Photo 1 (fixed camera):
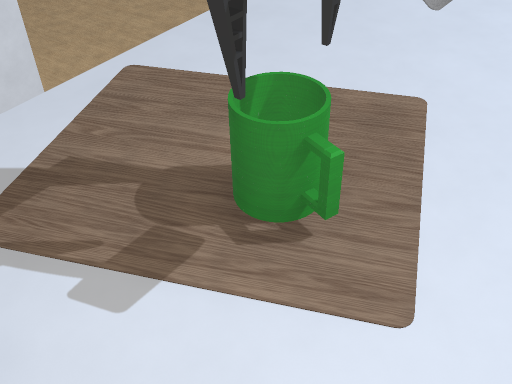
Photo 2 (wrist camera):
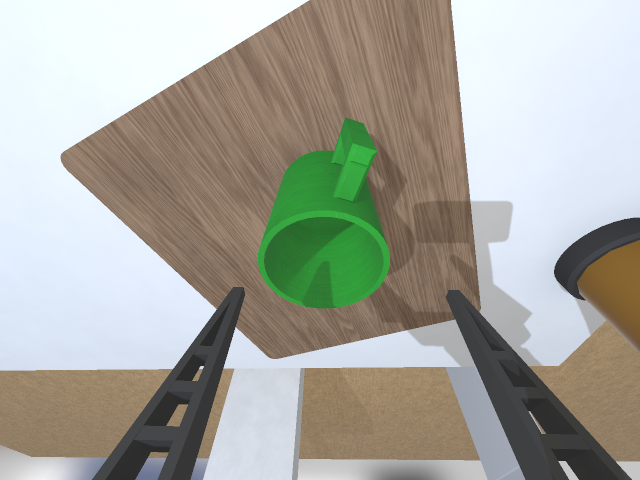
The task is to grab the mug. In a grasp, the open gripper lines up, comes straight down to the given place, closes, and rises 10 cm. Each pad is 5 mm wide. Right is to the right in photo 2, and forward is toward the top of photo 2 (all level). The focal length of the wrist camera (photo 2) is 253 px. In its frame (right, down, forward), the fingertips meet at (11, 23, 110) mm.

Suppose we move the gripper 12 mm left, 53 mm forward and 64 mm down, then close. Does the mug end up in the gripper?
No

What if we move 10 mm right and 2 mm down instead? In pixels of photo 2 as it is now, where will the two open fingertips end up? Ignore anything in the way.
(268, 286) and (468, 289)

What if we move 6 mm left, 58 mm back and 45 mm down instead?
(266, 296) and (389, 298)

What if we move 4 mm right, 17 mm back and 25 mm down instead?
(268, 277) and (428, 279)

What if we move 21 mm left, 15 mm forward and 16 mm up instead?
(164, 296) and (415, 300)

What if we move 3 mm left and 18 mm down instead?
(247, 263) and (426, 265)

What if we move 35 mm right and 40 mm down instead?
(324, 236) and (482, 238)

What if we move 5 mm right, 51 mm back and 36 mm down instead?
(278, 301) and (410, 303)
